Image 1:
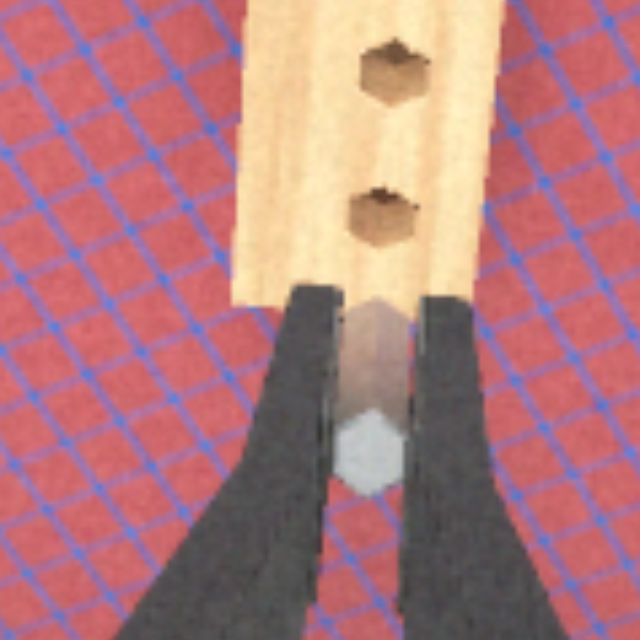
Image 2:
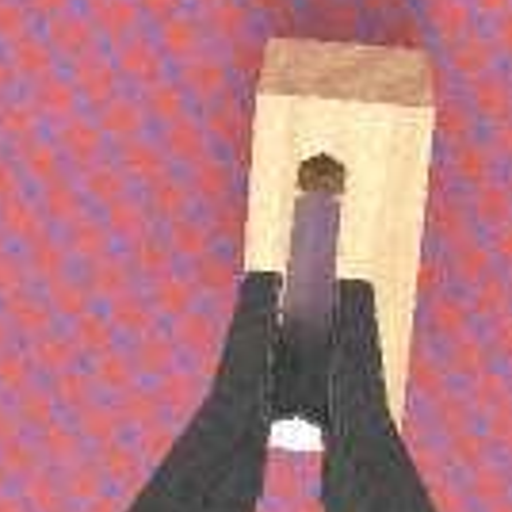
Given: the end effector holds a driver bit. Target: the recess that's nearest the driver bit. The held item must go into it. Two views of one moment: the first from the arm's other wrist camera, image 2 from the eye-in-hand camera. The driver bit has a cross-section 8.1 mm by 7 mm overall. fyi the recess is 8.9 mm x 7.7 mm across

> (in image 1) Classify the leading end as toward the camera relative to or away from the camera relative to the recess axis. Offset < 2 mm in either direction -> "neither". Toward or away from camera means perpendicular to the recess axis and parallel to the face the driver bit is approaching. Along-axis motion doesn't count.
Away

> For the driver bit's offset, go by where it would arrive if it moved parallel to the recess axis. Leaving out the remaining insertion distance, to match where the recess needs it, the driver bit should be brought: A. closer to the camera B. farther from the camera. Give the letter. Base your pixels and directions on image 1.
A

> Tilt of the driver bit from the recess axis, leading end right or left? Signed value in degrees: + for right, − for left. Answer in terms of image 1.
-1

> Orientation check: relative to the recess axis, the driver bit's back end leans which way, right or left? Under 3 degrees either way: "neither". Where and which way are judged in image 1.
neither

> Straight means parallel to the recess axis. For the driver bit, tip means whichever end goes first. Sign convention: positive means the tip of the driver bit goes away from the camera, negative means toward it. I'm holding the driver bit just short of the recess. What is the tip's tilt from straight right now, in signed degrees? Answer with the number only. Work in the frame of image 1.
22
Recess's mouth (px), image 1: (381, 220)
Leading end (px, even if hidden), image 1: (374, 331)
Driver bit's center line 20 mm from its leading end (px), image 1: (372, 390)
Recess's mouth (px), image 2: (321, 178)
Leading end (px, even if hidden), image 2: (317, 206)
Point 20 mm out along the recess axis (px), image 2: (317, 237)
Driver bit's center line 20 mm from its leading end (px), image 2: (306, 317)
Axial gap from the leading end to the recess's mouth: 16.2 mm
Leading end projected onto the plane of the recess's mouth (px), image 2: (321, 160)
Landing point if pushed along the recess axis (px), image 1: (382, 242)
